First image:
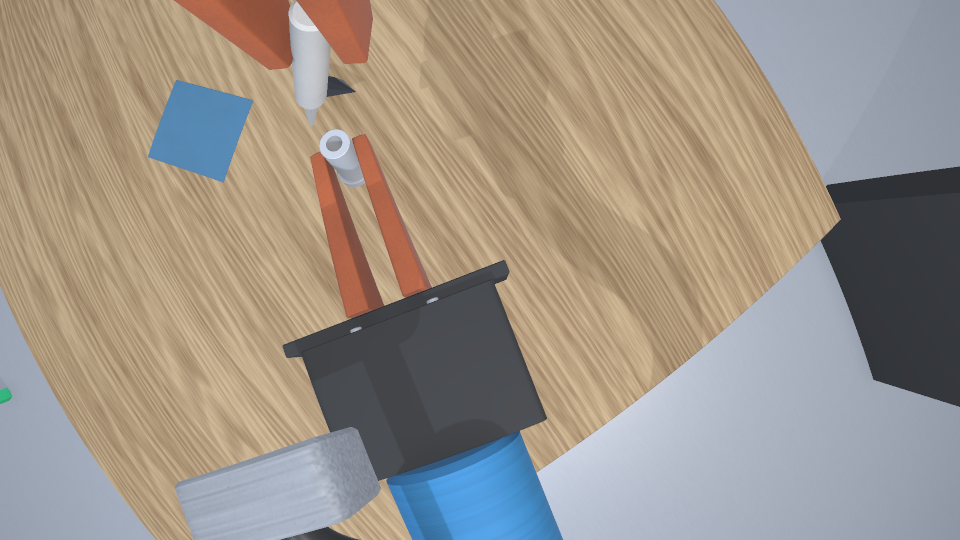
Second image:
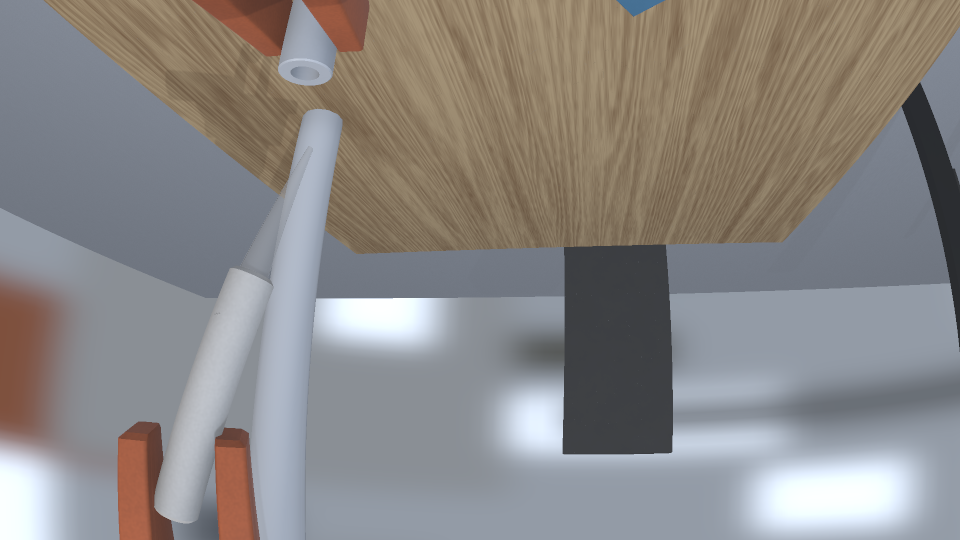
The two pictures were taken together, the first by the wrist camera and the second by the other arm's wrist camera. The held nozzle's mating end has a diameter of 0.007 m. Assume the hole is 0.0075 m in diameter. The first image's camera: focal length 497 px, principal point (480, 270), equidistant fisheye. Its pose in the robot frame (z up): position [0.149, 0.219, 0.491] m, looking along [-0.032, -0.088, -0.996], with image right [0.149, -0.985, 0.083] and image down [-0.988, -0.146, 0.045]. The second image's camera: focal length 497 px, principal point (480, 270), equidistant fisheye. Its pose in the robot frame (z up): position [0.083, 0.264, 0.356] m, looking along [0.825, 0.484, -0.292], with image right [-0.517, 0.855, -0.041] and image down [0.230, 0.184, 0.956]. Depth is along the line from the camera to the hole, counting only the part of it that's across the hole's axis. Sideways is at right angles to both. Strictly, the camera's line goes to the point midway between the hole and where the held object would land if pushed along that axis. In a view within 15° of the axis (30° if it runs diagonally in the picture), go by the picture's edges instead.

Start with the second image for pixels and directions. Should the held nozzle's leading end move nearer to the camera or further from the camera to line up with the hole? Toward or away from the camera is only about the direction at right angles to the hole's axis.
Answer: Nearer
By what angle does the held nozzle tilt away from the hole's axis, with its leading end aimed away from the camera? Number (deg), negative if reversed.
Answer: 5
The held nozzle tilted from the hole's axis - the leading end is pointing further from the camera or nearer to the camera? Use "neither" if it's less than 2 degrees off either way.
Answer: Further
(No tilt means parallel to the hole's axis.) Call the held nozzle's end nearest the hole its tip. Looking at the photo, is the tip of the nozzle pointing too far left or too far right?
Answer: It's pointing too far right.
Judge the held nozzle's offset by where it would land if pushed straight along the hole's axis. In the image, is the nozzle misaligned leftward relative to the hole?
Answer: No
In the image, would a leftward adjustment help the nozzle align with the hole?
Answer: Yes
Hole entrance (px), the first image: (334, 143)
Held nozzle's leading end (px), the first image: (311, 125)
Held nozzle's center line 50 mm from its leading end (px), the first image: (310, 76)
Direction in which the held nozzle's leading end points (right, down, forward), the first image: [-0.31, 0.02, 0.95]
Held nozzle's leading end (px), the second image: (310, 147)
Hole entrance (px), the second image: (304, 73)
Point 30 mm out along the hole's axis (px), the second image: (287, 186)
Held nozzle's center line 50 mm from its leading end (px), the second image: (226, 342)
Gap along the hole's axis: 20 mm
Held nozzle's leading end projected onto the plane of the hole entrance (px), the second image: (321, 77)
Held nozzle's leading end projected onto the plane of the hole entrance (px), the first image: (324, 142)
